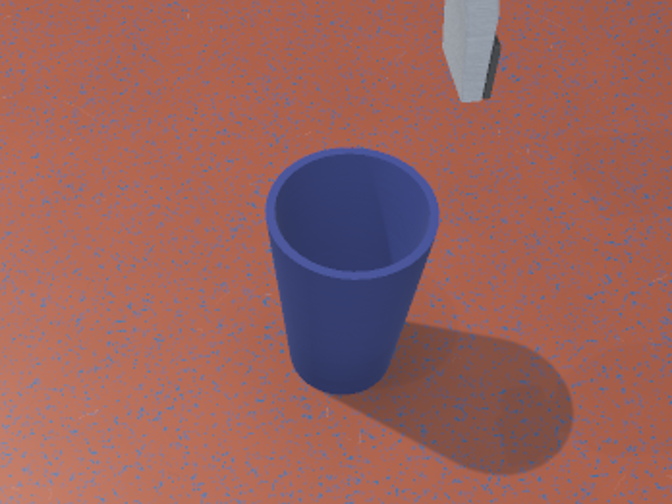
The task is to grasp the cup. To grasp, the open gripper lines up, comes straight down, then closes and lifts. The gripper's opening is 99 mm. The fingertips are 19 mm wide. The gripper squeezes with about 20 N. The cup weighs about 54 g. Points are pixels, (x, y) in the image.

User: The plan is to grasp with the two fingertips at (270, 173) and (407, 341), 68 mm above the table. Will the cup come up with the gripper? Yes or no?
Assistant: Yes
